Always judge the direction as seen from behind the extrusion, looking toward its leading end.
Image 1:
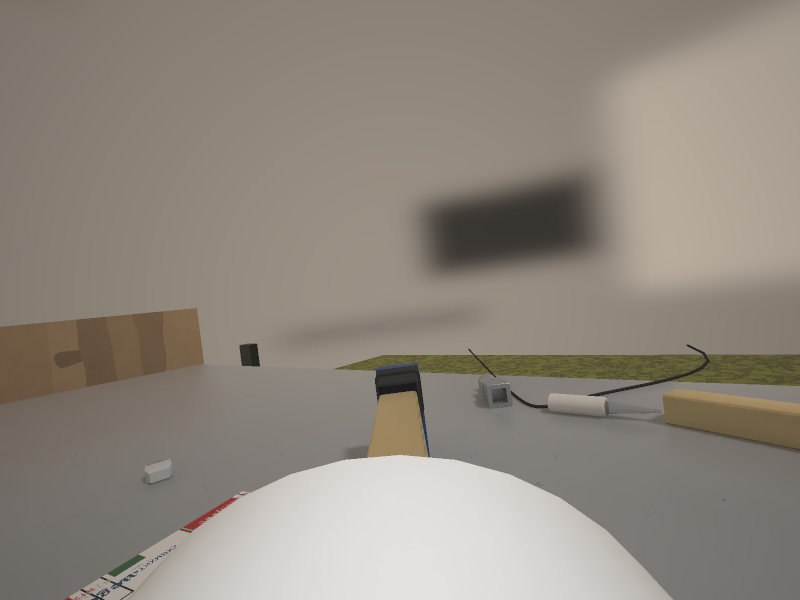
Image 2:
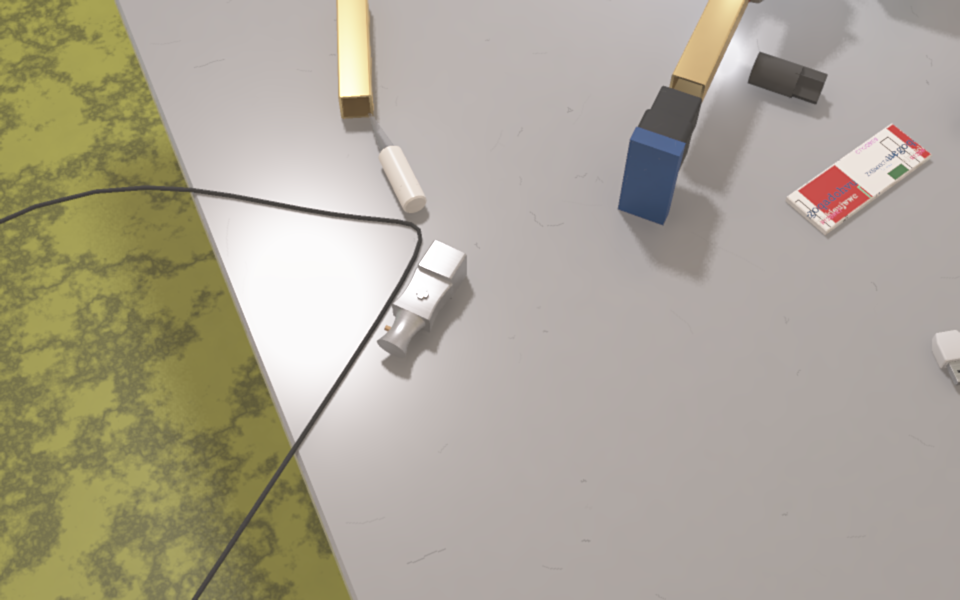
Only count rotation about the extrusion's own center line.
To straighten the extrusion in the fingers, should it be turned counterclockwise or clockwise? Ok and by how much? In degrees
Clockwise, 7 degrees

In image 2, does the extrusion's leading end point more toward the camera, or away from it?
Toward
